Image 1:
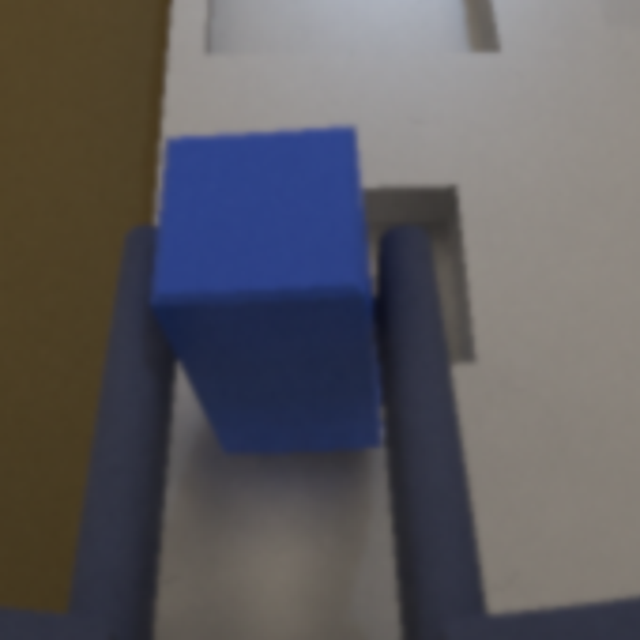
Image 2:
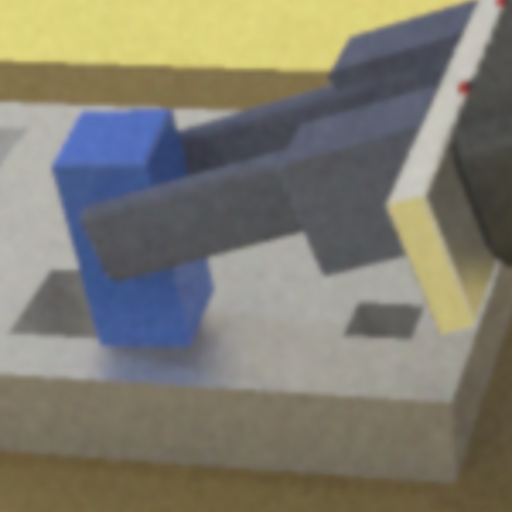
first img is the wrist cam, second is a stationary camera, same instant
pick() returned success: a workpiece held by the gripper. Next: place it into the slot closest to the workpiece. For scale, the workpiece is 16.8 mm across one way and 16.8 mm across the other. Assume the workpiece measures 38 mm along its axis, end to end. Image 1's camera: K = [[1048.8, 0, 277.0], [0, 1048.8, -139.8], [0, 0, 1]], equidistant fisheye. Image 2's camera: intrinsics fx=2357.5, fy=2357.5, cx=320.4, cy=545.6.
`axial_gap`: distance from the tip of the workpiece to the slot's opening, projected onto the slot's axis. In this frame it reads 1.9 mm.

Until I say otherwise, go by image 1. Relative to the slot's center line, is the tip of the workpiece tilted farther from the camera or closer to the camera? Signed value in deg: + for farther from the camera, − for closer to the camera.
-3.0

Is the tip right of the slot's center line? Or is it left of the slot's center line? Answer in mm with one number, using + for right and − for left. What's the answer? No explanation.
-5.5

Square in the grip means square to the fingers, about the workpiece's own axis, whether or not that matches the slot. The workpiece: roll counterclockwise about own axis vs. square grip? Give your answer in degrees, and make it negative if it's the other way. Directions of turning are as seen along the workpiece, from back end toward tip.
-0.2

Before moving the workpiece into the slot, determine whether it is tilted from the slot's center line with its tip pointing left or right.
right

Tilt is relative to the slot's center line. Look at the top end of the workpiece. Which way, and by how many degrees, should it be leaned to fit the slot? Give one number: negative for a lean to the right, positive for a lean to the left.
-7.3°

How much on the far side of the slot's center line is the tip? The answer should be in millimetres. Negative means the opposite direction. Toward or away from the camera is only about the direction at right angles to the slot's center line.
-15.8

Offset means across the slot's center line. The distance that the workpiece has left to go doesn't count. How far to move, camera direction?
15.8 mm away from the camera.

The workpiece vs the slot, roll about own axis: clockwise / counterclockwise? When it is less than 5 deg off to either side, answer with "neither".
neither
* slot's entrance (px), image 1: (366, 274)
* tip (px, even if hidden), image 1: (303, 385)
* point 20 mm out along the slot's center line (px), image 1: (379, 194)
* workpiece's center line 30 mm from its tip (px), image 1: (269, 256)
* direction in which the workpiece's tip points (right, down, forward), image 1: [0.12, 0.78, 0.62]
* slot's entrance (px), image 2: (93, 304)
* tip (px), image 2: (158, 320)
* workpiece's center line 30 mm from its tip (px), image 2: (122, 176)
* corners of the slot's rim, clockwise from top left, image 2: (51, 268), (176, 275), (138, 341), (7, 333)
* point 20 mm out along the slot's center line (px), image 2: (79, 204)
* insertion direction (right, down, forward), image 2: [0.07, 0.82, 0.57]
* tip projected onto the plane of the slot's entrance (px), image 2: (159, 329)
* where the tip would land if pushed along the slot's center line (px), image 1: (303, 390)
